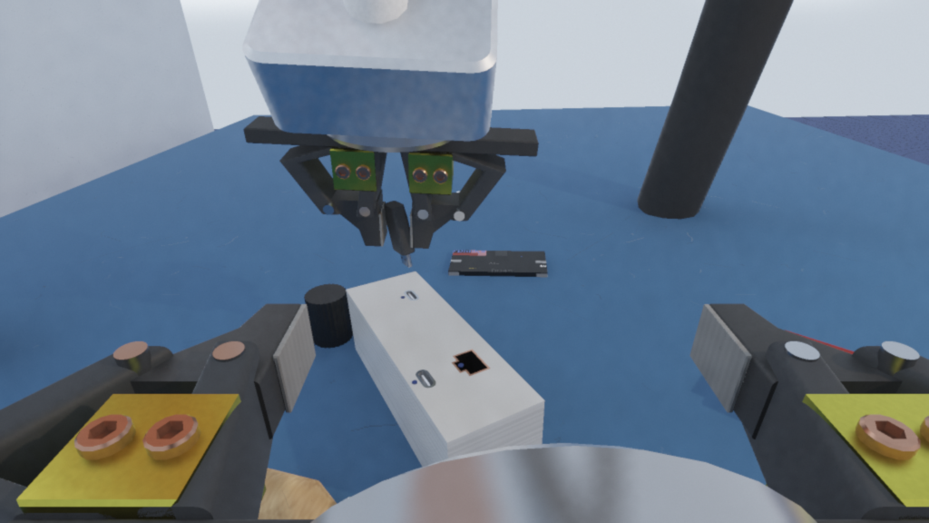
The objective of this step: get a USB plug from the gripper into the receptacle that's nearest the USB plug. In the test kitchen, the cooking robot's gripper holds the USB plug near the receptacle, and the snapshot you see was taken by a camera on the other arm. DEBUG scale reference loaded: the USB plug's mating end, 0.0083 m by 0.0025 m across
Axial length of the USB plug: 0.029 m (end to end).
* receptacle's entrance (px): x=411, y=295
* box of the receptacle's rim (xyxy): [406, 291, 417, 299]
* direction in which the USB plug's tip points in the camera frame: [0.16, 0.89, 0.42]
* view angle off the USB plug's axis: 67.4 deg
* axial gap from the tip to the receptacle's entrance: 15.5 mm
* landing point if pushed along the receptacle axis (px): x=410, y=293
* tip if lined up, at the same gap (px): x=408, y=266
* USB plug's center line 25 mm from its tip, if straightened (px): x=402, y=213

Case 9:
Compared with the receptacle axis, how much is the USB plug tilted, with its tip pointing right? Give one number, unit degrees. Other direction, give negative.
+7.4

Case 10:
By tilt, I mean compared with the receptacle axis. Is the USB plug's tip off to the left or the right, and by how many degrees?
The right, 7.4°

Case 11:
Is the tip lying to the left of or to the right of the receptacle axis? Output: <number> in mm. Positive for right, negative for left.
-0.5

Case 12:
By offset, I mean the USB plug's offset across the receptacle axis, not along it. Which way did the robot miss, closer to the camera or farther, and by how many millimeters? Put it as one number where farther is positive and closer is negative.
+1.8 mm

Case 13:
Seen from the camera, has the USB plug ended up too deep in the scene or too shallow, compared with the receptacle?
Too deep

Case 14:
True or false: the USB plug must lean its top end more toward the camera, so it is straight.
True

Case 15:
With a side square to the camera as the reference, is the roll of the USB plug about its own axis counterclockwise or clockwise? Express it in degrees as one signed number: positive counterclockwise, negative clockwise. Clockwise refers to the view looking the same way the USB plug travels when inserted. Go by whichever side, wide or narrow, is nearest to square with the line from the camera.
+19.0

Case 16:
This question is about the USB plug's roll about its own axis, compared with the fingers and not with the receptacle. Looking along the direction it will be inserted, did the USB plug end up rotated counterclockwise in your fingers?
Yes

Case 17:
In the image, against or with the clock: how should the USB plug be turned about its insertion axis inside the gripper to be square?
with the clock
